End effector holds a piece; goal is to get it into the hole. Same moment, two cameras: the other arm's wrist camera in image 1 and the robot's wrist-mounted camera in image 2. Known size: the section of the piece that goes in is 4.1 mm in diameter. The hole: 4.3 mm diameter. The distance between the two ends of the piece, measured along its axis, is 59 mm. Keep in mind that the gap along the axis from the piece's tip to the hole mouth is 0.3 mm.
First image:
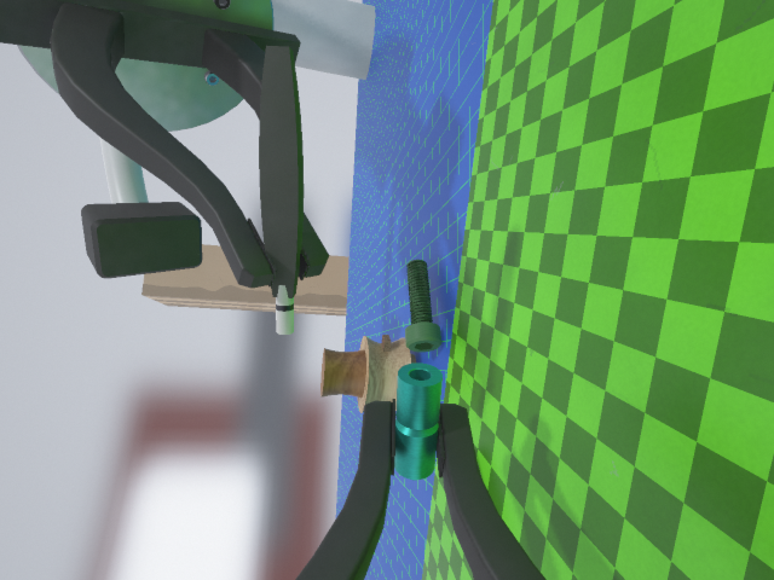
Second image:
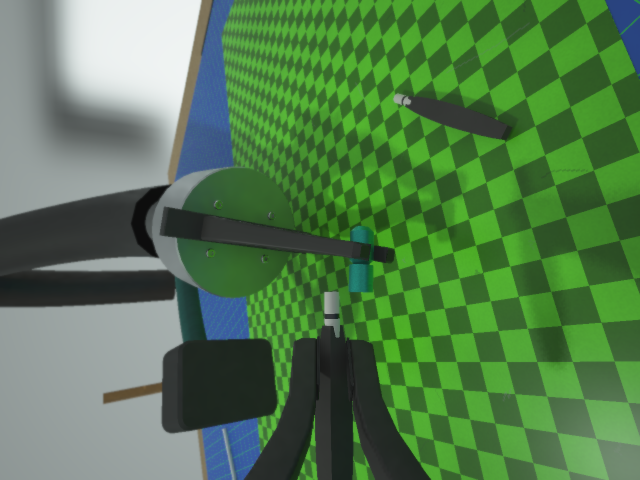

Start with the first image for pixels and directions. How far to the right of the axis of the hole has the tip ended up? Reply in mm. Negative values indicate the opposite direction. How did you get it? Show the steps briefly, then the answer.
Tip at (285, 331), hole at (420, 374)
Gap along the axis ≈ 0.3 mm
Pushed straight in, it lands at (285, 332)
Its miss has a component of 133.9 px to the left
Scale that way ≈ 4.65 px/mm
Offset = 133.9 / 4.65 = 28.8 mm
Answer: -28.8

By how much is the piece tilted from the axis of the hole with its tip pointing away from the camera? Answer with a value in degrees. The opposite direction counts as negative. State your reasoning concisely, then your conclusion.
If it were straight, the piece would be seen about 65° from end-on
It's seen about 68° from end-on
Its tail end leans 68 - 65 = 3° further from the camera, so its tip points nearer to the camera
Answer: -3

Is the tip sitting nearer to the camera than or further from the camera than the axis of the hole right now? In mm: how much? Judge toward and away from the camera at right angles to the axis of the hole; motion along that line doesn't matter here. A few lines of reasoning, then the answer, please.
The first image: tip at (285, 331), hole at (420, 374)
The second image: tip at (331, 291), hole at (360, 292)
Let g be the gap along the axis, d the offset away from the first image's camera, and s the offset to the right in the first image
s ≈ -28.8 mm
In the first image it looks 7.1 mm out along the axis: 0.86 g + 0.5 d + 0.1 s = 7.1
In the second image it looks -7.8 mm across the axis (right is positive): 0.68 d + 0.73 s = -7.8
Solving: g = 0.3 mm, d = 19.4 mm
Answer: 19.4 mm further

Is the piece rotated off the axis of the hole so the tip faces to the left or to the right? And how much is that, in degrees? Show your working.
Tip at (285, 331)
50 mm back along its center line: (280, 100)
If it were straight, that would be at (273, 98)
The difference has a component of 5.4 px to the right
At about 5.16 px/mm, that's 5.4 / 5.16 = 1.0 mm
Its tail end leans asin(1.0 / 50) = 1° that way, so its tip points to the left
Answer: 1° left
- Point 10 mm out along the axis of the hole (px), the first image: (423, 328)
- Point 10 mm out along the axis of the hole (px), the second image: (360, 320)
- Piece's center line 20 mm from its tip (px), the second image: (333, 368)
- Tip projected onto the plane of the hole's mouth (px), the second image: (331, 290)
